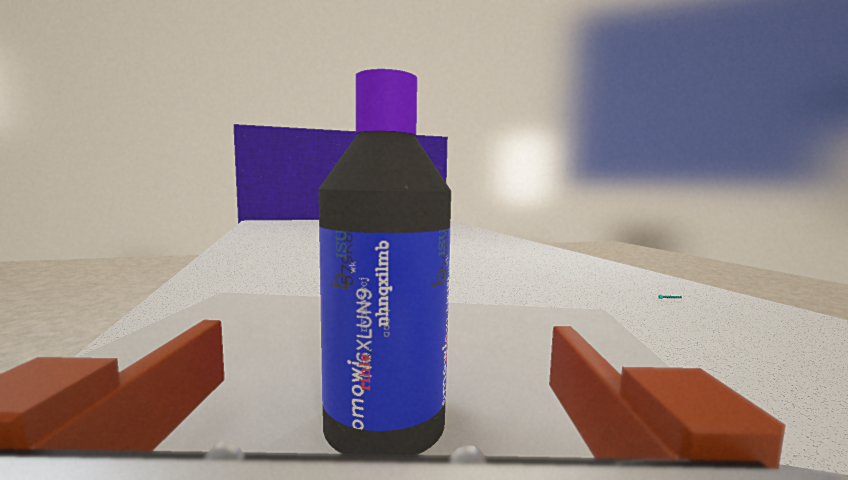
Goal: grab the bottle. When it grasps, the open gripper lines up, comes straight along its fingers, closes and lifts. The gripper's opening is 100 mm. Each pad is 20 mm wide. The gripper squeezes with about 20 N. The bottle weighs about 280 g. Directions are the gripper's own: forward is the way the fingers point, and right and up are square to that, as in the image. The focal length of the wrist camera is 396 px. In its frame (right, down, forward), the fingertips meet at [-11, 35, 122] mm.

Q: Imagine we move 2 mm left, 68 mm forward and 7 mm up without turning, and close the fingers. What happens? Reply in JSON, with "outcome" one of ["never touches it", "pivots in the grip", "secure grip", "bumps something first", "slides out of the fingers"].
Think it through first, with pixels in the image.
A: Open fingertips: [290, 276] and [501, 280]
Their height above the table: 76 mm
Way in: clear.
The fingers overlap it by 26 mm from their tips.
Width at the pads: 59 mm
Once gripped, the pads press on it about 15° from head-on.
Weight: about 280 g
Center of mass: [385, 289]
The pads can hold that.
Answer: {"outcome": "secure grip"}

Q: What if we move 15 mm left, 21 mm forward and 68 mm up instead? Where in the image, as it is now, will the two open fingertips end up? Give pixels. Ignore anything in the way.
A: [201, 130] and [498, 136]

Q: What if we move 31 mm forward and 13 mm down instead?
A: [266, 347] and [522, 351]

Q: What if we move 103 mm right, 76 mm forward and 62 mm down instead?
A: [502, 404] and [693, 407]

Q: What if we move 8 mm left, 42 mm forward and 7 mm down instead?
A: [258, 323] and [498, 327]

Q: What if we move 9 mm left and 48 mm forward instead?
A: [258, 302] and [492, 306]

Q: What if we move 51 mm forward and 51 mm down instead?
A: [287, 409] and [506, 413]

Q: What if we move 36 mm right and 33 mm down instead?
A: [343, 449] and [654, 454]
